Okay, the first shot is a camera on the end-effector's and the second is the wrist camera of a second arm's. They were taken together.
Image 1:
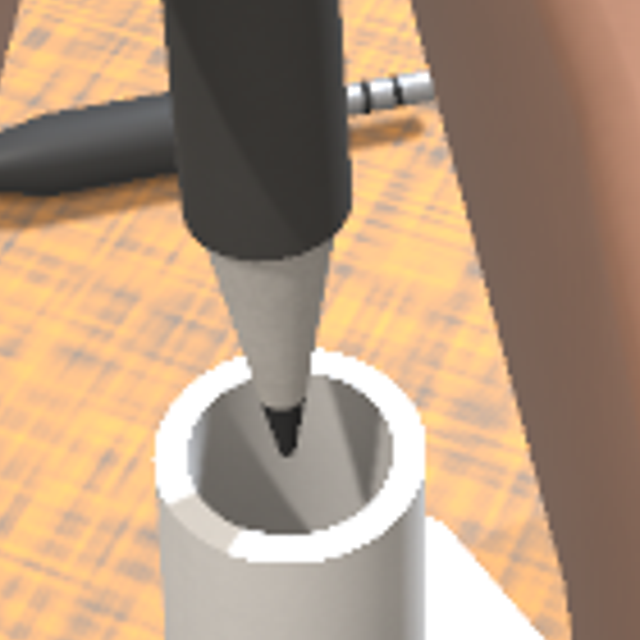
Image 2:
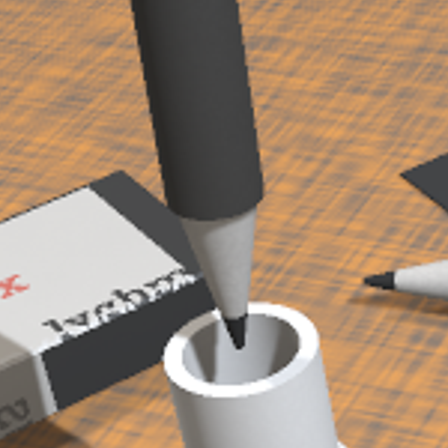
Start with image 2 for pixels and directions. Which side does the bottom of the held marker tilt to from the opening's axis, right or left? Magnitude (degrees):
left, 3 deg
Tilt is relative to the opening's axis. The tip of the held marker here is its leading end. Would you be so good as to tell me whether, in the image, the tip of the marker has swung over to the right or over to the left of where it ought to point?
It has swung 3° over to the left.
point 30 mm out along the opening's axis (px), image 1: (280, 131)
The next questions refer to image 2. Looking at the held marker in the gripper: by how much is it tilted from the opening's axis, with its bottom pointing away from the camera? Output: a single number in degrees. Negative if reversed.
-2
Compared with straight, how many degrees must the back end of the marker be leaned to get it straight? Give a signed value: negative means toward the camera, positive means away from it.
-2°
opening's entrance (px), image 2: (241, 348)
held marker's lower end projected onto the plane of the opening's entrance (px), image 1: (287, 452)
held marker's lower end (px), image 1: (287, 450)
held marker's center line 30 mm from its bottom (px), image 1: (260, 119)
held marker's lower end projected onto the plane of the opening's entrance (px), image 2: (239, 347)
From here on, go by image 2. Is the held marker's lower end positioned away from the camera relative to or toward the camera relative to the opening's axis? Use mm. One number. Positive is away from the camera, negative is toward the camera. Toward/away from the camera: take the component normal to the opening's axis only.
0.2
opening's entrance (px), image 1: (290, 450)
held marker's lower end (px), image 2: (239, 346)
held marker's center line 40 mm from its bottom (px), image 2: (195, 70)
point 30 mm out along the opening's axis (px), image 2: (197, 152)
